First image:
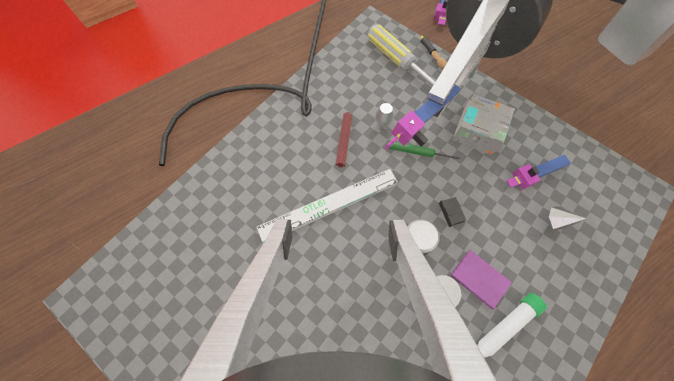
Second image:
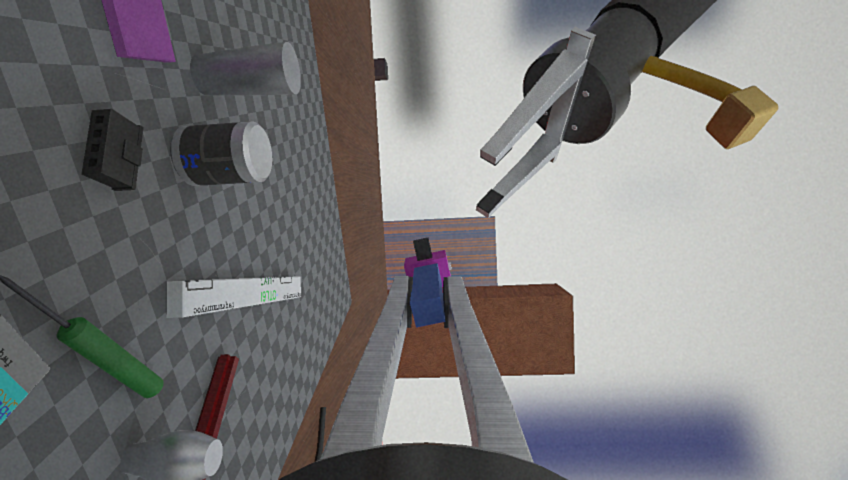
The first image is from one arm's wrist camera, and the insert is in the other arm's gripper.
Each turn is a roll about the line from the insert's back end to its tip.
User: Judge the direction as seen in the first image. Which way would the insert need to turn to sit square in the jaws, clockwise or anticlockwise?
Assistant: Anticlockwise
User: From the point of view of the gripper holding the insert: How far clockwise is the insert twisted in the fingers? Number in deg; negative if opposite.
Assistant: -12.6
